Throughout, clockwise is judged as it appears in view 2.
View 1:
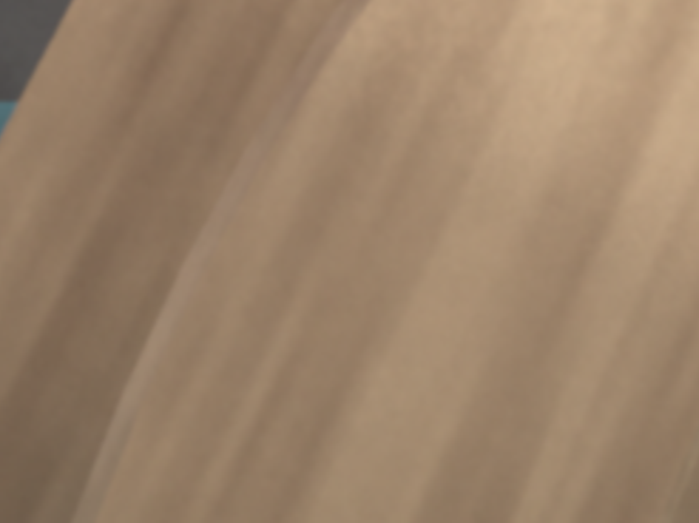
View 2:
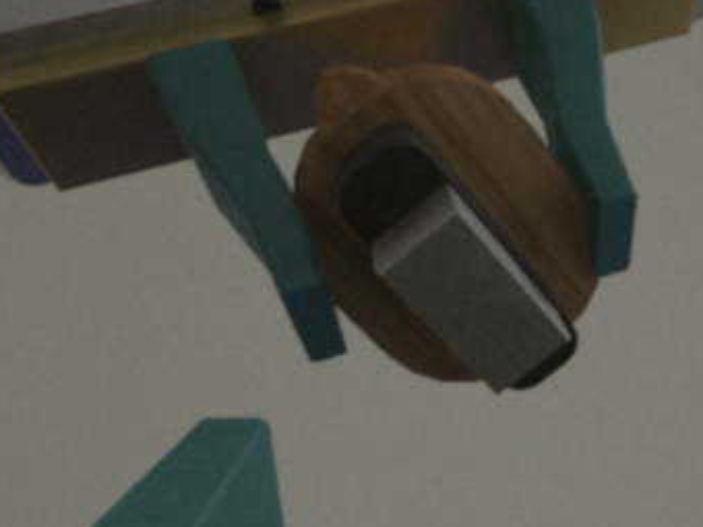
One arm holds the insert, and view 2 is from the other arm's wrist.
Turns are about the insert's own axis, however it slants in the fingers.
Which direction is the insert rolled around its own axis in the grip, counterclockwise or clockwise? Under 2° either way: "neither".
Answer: Counterclockwise
